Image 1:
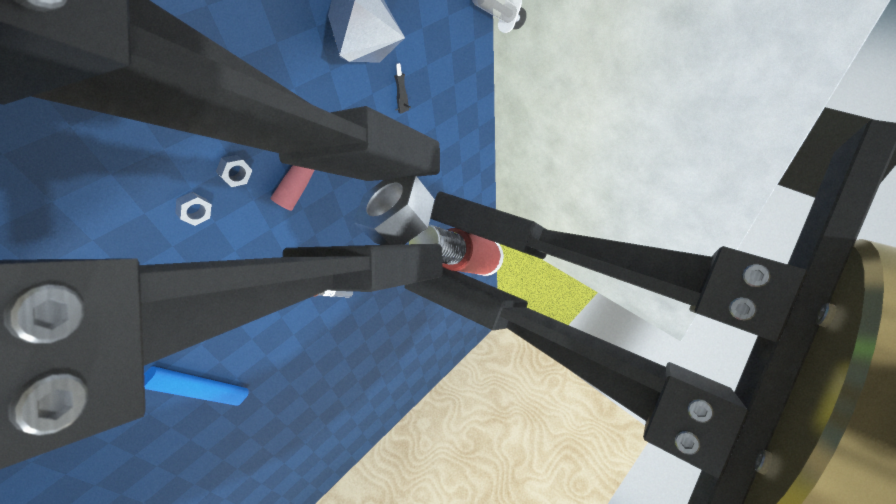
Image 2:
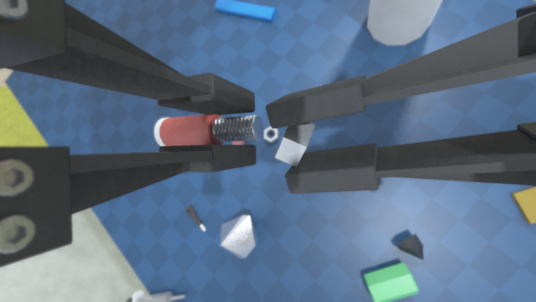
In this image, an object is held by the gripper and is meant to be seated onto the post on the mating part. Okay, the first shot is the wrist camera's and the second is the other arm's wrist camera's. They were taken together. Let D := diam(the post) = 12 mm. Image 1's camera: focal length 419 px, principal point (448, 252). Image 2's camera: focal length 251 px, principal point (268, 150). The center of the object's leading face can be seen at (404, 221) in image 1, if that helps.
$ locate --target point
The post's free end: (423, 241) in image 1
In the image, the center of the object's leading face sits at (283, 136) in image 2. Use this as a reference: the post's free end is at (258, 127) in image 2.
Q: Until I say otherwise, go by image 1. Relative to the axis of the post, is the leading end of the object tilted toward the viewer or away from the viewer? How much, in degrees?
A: 18° toward

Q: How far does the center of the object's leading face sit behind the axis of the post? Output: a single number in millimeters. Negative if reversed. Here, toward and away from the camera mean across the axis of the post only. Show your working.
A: Image 1: leading end at (404, 221), post at (423, 241)
Image 2: leading end at (283, 136), post at (258, 127)
Let g be the gap along the axis, d the offset away from image 1's camera, and s the offset downward in image 1
s ≈ -4.3 mm
In image 1 it looks 6.9 mm out along the axis: 0.51 g + 0.86 d + 0.03 s = 6.9
In image 2 it looks 10.8 mm out along the axis: 0.91 g + 0.43 d = 10.8
Solving: g = 11.1 mm, d = 1.6 mm
=> 1.6

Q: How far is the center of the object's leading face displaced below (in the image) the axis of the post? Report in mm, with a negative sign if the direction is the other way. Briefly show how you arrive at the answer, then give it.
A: Leading end at (404, 221), post at (423, 241)
Gap along the axis ≈ 11.2 mm
Pushed straight on, it lands at (423, 227)
Its miss has a component of 13.5 px toward the top of the picture
Scale that way ≈ 3.12 px/mm
Offset = 13.5 / 3.12 = 4.3 mm
=> -4.3

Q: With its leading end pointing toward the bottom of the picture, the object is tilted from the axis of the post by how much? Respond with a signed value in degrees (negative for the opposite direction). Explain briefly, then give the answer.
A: Leading end at (404, 221)
10 mm back along its center line: (384, 199)
If it were straight, that would be at (385, 215)
The difference has a component of 15.9 px toward the top of the picture
At about 3.59 px/mm, that's 15.9 / 3.59 = 4.4 mm
Its rear end leans asin(4.4 / 10) = 26° that way, so its leading end points toward the bottom of the picture
=> 26
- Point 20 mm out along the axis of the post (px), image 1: (388, 232)
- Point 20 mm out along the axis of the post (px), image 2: (301, 125)
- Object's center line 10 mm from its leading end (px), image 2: (304, 145)
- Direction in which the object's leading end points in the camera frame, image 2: [-0.92, -0.40, 0.04]
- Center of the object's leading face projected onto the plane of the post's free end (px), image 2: (260, 137)

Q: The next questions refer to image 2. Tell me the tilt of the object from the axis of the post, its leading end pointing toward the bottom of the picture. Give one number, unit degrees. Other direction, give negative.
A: -26

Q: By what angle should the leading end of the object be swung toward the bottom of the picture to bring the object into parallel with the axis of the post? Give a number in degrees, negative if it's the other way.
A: 26
